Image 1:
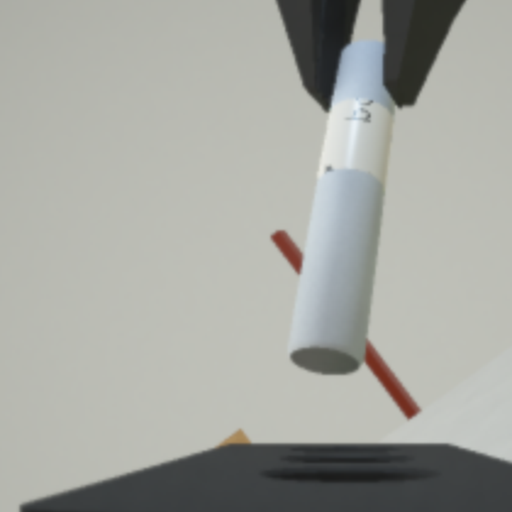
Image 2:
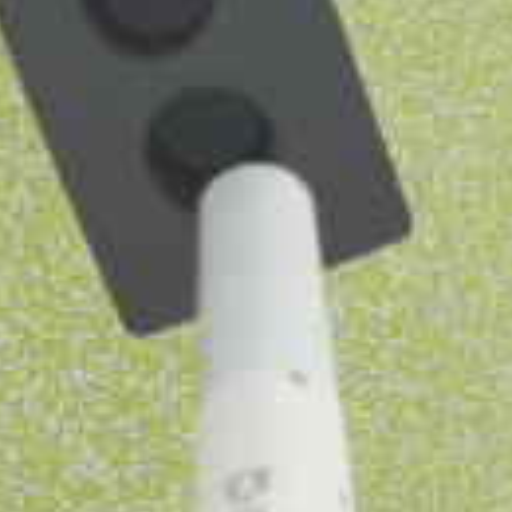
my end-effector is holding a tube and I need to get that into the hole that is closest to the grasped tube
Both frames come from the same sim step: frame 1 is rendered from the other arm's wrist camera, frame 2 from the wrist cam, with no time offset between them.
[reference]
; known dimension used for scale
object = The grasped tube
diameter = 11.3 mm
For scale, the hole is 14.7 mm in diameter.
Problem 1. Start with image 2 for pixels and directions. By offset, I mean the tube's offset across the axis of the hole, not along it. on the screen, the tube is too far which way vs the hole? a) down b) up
a
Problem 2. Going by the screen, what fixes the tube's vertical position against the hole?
Bring it higher
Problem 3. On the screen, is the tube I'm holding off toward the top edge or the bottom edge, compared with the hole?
bottom
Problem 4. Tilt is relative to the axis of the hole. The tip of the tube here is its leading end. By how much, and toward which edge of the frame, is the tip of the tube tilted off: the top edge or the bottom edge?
20° toward the top edge
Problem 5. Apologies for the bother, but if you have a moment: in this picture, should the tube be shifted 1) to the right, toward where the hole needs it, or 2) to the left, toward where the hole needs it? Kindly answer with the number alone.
2
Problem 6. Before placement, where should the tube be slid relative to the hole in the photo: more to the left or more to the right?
It should be slid more to the left.
